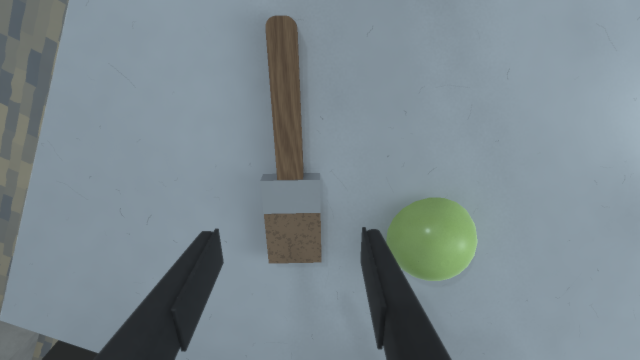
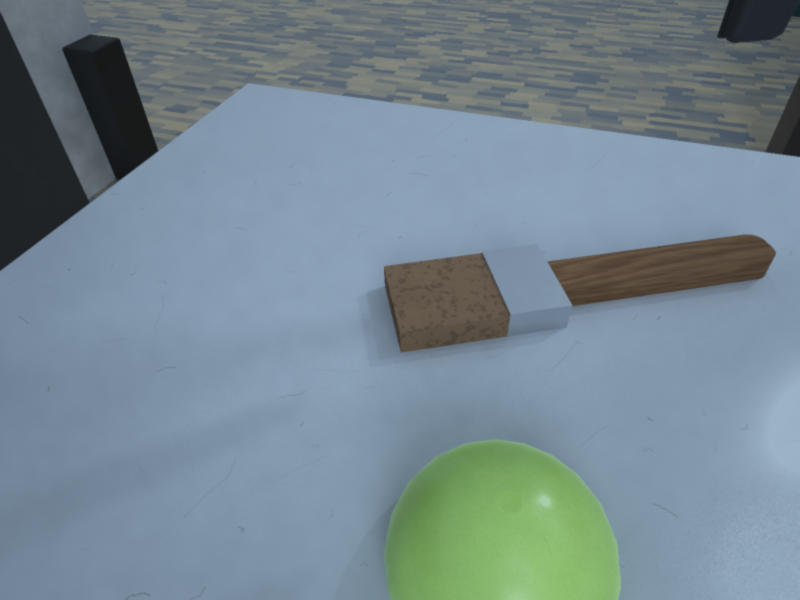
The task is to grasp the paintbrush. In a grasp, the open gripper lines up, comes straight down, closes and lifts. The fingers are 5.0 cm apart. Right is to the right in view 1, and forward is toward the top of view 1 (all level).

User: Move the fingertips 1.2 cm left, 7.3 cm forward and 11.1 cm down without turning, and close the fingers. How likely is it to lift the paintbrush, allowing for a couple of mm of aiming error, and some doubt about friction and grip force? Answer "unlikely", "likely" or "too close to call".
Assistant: too close to call

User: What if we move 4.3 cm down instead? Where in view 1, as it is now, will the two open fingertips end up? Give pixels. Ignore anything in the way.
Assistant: (245, 194) and (349, 193)

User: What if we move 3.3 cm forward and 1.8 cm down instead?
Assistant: (224, 142) and (359, 141)

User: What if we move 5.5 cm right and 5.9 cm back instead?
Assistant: (364, 359) and (480, 357)

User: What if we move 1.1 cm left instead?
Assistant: (191, 245) and (331, 244)
